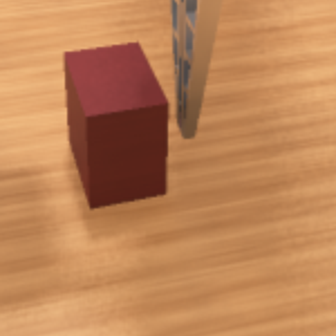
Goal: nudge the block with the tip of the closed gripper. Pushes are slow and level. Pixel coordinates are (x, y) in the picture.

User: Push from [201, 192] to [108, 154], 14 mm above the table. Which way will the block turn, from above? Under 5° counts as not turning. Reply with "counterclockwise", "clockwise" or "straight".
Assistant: clockwise
